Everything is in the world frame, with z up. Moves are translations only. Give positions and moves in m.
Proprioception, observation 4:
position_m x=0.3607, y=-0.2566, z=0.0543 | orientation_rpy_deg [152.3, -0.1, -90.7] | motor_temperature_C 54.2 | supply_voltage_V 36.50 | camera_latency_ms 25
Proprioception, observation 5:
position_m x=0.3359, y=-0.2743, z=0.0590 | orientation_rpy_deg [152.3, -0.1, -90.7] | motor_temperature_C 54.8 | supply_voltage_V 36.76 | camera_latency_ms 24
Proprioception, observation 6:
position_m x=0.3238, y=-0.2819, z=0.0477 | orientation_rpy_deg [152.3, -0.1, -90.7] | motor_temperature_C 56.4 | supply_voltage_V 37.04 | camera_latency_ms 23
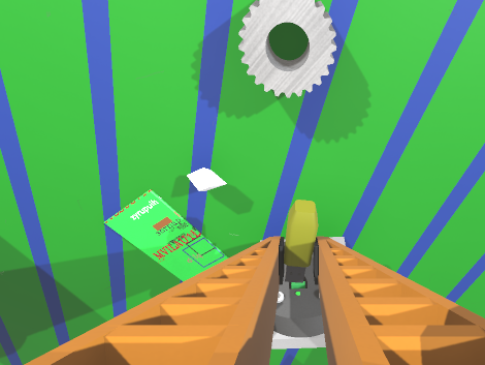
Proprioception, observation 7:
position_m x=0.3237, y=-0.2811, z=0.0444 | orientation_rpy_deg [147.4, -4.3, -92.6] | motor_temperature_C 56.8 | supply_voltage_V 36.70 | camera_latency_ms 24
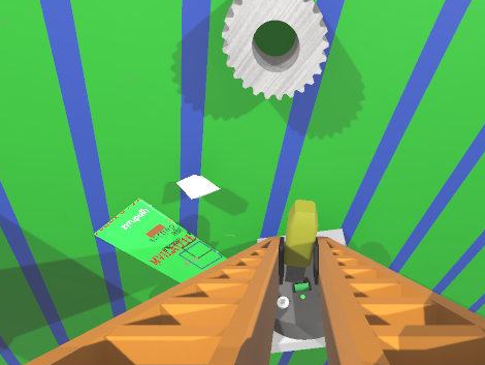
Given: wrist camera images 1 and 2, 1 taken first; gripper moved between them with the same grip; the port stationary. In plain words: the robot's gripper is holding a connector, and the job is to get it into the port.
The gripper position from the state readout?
x=0.3237, y=-0.2811, z=0.0444
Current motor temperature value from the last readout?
56.8 C
